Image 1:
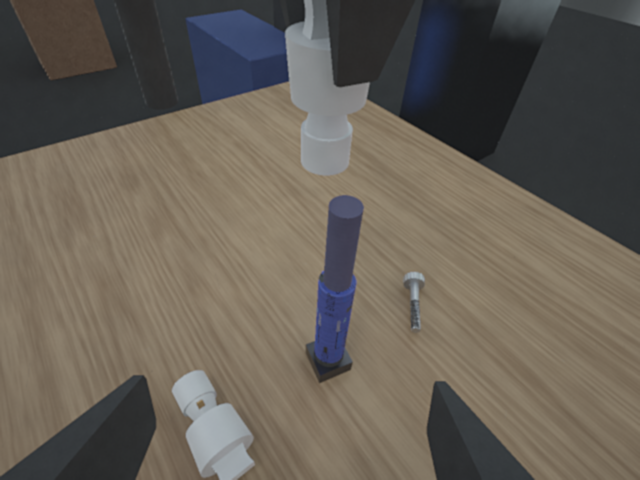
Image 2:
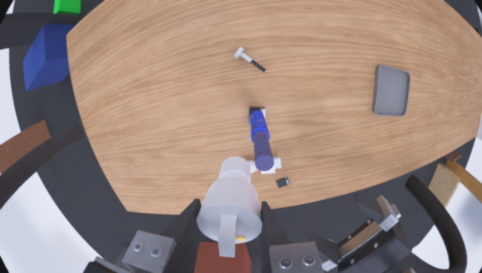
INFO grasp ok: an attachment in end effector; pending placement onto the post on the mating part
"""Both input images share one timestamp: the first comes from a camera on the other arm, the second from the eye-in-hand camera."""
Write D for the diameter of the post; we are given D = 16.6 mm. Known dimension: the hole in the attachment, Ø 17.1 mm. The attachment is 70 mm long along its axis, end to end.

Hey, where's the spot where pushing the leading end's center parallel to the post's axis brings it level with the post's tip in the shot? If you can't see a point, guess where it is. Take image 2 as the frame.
(236,162)
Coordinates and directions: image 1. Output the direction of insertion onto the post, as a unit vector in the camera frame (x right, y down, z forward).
[-0.04, 0.69, 0.72]
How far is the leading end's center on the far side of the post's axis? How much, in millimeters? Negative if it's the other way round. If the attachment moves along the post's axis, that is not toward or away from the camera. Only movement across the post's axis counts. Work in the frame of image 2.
-1.5
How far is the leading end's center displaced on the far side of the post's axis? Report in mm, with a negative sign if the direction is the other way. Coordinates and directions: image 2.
-1.5
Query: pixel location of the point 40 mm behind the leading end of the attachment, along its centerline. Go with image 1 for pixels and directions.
(329,79)
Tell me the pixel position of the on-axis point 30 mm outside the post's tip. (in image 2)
(267,185)
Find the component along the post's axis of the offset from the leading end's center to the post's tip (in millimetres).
10.0 mm
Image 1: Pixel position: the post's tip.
(346,206)
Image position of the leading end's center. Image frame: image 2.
(236,168)
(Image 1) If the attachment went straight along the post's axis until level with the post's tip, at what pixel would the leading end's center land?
(324,178)
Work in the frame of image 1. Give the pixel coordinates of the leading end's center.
(324,161)
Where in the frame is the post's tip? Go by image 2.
(264,163)
